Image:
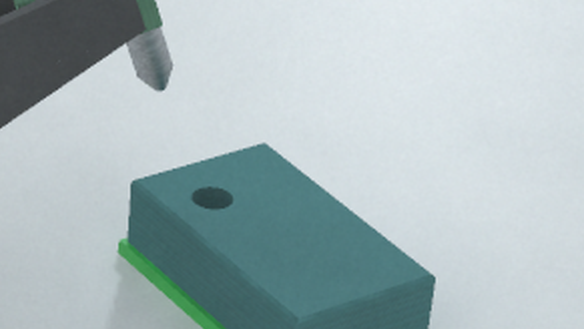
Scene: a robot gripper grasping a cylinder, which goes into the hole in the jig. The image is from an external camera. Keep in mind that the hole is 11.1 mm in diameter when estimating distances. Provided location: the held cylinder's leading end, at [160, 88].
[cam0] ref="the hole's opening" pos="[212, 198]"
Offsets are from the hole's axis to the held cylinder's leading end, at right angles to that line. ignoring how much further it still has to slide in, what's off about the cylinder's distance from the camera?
it's too close
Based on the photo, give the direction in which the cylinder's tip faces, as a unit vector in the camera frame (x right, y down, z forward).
[0.24, 0.74, 0.63]
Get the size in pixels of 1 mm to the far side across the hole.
2.0
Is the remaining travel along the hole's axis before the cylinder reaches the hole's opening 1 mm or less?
no
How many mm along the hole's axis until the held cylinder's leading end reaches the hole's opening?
33.5 mm
